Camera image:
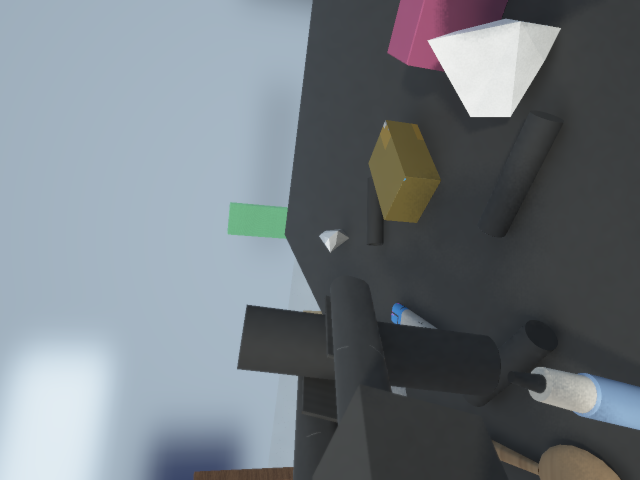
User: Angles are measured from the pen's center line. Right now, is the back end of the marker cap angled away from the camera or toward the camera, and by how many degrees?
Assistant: Away from the camera, 5 degrees

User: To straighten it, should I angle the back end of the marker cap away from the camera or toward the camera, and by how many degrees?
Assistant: Toward the camera, 5 degrees

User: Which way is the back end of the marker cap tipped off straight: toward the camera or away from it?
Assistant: The back end is tipped away from the camera.

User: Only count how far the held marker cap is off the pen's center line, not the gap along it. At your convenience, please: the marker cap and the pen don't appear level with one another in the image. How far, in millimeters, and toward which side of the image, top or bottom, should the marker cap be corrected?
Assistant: Toward the bottom, 1.1 mm

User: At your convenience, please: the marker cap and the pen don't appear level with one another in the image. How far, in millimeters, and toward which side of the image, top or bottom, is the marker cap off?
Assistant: Toward the top, 1.1 mm

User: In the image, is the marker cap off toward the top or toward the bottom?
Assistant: Top

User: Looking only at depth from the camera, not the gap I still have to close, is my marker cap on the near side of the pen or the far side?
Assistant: It's on the far side.

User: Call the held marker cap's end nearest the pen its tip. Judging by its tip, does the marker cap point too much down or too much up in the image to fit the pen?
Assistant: up

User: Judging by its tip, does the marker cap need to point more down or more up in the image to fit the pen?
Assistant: down

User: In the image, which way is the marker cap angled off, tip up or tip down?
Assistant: Tip up
